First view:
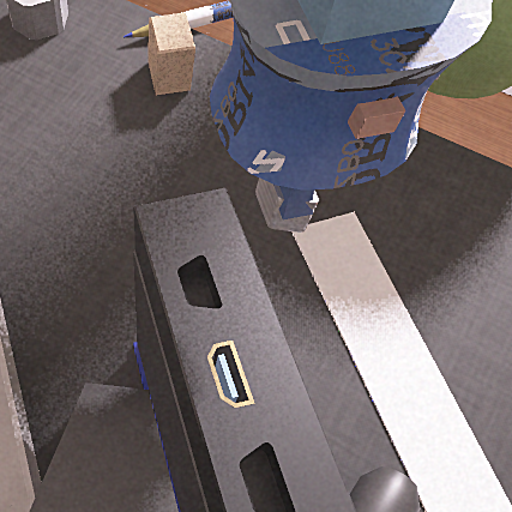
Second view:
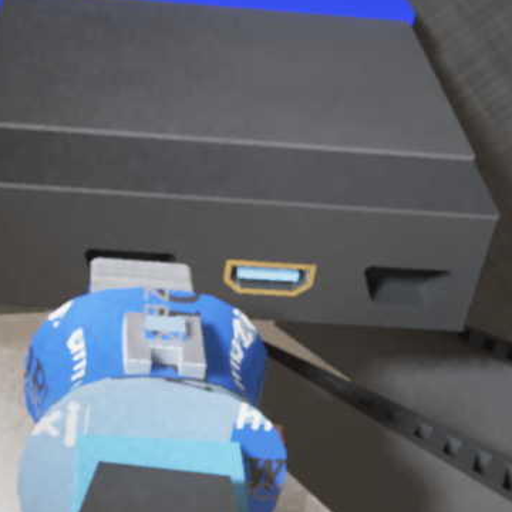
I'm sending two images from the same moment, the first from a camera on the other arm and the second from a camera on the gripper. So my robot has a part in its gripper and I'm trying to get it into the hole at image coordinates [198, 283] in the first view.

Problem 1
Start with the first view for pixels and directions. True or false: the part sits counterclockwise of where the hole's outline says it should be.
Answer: False.
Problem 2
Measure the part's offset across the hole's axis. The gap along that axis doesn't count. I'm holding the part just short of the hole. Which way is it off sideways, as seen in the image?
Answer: Right.
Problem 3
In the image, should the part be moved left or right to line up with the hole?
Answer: Left
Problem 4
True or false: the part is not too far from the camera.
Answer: False
